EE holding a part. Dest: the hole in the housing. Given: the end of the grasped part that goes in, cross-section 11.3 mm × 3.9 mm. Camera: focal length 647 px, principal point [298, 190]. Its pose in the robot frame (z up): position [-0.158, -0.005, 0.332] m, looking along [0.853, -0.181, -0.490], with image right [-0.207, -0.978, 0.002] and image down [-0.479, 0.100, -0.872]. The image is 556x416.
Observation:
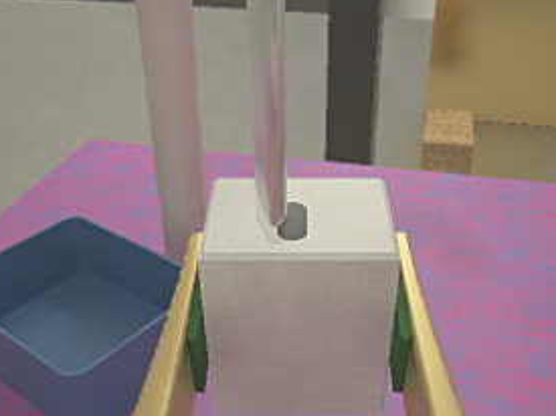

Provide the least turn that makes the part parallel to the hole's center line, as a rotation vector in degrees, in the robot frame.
[0, 0, 0]

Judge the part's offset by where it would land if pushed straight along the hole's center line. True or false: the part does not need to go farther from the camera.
False

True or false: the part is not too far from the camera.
True

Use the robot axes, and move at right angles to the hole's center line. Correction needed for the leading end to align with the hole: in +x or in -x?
+x

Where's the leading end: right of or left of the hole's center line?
Left

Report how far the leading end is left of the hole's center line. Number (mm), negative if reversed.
+4

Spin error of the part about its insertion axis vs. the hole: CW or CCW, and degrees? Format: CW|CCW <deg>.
CCW 19

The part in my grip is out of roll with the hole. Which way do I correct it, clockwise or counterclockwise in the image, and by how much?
Clockwise, by 19°.

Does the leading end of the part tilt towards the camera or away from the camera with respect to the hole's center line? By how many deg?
0°

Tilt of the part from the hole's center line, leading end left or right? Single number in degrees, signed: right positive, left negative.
0

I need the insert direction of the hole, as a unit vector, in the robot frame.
[0.07, -0.02, -1.00]

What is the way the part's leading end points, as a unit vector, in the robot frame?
[0.07, -0.02, -1.00]

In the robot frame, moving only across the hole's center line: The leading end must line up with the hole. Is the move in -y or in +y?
-y

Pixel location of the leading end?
[271, 216]

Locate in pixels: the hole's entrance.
[292, 220]

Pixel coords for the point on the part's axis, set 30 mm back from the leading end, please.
[267, 71]

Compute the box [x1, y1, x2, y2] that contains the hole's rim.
[276, 202, 307, 240]

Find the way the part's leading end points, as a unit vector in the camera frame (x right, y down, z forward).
[0.00, 0.83, 0.55]

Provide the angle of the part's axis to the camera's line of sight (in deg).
54°

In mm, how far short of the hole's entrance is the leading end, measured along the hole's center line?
7 mm

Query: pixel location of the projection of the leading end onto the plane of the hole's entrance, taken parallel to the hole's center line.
[272, 245]

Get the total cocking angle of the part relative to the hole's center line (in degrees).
0°
